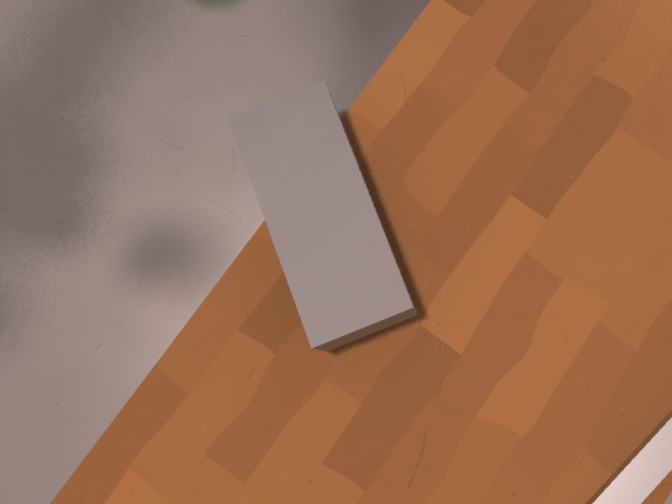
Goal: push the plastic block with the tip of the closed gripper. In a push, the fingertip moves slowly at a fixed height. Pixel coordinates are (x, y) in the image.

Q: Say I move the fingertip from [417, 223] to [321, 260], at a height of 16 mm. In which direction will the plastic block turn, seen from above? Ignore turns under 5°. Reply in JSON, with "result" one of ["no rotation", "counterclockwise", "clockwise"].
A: {"result": "clockwise"}
